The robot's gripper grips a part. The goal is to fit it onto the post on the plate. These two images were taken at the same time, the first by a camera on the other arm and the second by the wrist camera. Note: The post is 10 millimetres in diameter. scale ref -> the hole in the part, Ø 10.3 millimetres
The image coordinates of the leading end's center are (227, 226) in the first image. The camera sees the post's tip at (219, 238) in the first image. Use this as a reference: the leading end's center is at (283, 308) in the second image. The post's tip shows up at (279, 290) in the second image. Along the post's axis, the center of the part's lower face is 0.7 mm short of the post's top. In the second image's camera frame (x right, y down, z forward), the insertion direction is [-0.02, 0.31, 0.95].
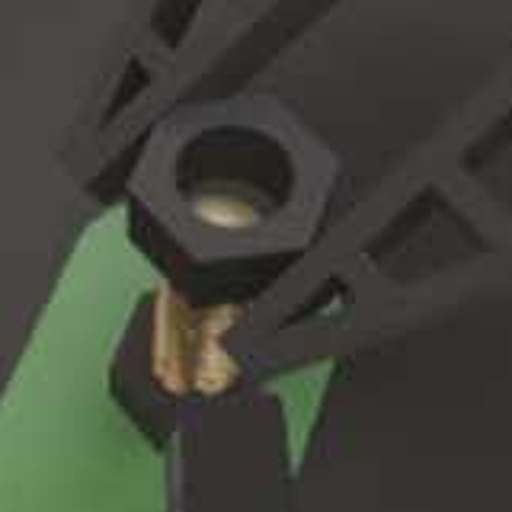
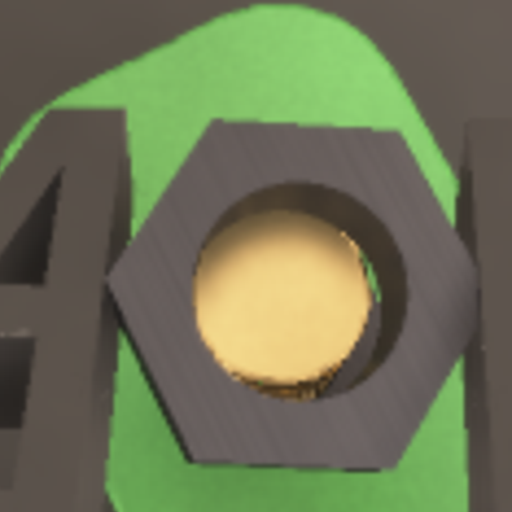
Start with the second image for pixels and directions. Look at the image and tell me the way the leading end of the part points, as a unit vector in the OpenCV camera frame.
[-0.08, 0.30, 0.95]
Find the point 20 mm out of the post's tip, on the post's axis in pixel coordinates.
(295, 227)
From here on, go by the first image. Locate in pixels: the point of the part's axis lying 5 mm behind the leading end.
(231, 196)
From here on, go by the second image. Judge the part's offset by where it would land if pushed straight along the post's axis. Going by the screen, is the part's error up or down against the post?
The error is down on the screen.
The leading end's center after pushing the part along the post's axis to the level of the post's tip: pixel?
(282, 310)
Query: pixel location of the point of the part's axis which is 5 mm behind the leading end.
(293, 297)
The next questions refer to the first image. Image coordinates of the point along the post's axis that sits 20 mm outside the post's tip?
(245, 116)
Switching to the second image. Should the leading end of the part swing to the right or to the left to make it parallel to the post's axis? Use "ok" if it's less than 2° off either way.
Right
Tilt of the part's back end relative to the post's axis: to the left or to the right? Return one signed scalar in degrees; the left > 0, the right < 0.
-4
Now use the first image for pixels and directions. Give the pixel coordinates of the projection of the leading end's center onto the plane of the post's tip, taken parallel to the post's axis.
(226, 230)
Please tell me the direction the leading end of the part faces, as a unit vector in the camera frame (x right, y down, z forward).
[-0.02, 0.59, 0.81]
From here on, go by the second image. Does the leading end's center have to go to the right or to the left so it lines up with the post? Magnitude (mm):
0 mm
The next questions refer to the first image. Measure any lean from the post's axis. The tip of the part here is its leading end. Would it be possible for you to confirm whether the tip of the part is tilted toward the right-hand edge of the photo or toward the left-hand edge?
It is tilted toward the right-hand edge.
